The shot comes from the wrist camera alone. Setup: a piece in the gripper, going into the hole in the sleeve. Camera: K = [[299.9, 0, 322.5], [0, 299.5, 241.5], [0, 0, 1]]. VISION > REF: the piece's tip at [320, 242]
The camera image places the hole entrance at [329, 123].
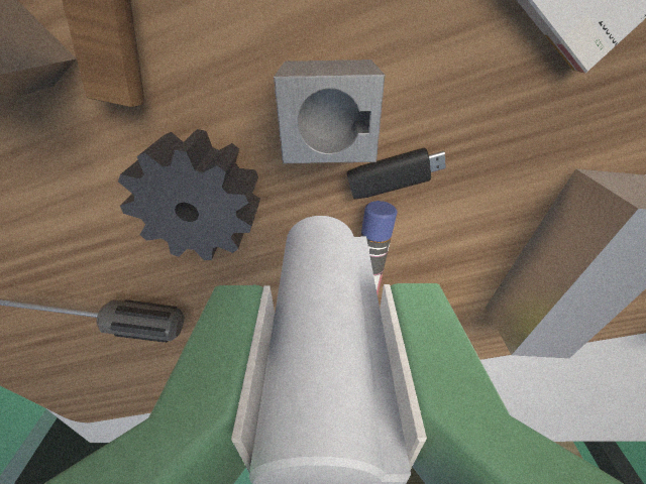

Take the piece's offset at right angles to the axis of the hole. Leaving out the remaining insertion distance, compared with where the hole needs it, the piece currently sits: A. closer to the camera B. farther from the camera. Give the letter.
B
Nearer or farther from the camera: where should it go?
nearer
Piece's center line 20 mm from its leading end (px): [319, 304]
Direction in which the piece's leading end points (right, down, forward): [0.00, -0.62, 0.79]
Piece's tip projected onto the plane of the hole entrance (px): [321, 180]
